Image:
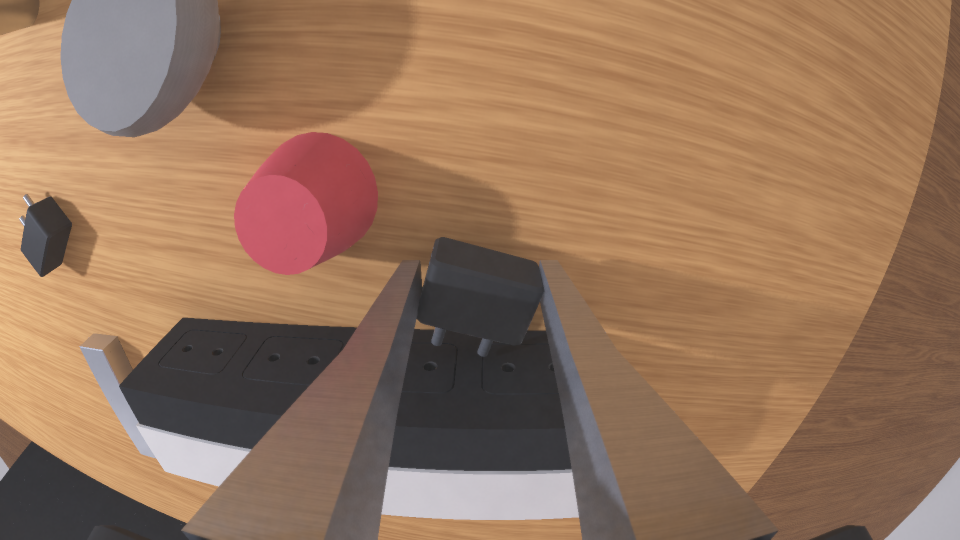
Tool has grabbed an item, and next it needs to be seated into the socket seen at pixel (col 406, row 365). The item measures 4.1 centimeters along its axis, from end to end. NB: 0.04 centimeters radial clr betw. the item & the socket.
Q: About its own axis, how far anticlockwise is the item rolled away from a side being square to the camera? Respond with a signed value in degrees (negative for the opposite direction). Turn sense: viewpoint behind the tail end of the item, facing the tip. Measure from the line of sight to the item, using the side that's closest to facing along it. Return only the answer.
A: 10
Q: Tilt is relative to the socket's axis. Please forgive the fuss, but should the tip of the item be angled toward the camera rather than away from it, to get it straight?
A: Yes
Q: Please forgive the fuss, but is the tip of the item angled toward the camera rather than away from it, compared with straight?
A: No
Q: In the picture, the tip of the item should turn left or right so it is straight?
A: right
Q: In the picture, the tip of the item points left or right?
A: left
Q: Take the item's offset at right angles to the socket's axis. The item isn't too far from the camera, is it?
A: Yes, it is.
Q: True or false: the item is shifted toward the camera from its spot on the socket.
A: False
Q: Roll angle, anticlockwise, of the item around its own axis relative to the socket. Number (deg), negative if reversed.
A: 1
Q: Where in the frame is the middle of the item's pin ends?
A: [459, 348]
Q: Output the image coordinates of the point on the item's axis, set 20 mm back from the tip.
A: [473, 309]
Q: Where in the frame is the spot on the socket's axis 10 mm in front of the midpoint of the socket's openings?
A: [404, 345]
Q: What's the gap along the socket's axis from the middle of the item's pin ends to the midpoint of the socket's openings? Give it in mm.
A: 4.5 mm
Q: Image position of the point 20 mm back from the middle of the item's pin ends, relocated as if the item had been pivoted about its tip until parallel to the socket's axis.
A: [458, 305]
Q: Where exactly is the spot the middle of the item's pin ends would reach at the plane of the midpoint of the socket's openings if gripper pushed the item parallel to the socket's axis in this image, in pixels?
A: [459, 357]
